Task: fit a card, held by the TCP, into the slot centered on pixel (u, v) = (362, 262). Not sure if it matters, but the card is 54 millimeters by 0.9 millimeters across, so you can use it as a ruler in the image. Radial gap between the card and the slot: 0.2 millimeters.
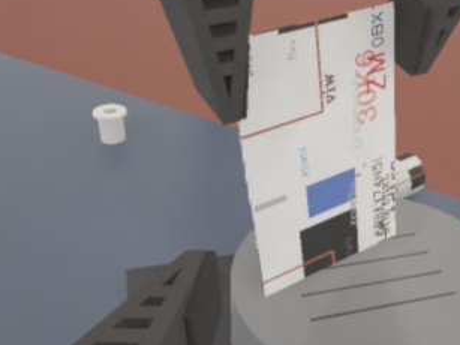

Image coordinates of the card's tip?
(333, 263)
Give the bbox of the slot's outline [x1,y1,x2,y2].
[294, 251, 425, 274]
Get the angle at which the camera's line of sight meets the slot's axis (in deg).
51°
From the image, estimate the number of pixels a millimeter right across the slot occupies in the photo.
2.7
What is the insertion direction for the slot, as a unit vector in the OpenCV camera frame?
[-0.09, 0.86, 0.51]
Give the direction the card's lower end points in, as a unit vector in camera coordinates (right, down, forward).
[0.04, 0.86, 0.51]
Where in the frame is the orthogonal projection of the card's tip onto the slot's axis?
(365, 242)
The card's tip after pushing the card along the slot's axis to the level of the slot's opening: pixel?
(331, 284)
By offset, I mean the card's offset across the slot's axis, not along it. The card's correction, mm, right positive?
10.4 mm
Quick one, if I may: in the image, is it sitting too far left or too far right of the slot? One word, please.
left
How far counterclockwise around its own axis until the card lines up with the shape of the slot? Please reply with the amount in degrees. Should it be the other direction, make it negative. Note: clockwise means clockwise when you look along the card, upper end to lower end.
-16
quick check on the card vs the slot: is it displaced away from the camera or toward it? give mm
toward the camera, 14.1 mm
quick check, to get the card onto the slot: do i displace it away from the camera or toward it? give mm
away from the camera, 14.1 mm
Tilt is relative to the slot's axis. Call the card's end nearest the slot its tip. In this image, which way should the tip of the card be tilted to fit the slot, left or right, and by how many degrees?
Left, 7 degrees
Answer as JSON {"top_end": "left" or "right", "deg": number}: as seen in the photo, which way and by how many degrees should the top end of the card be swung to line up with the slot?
{"top_end": "right", "deg": 7}
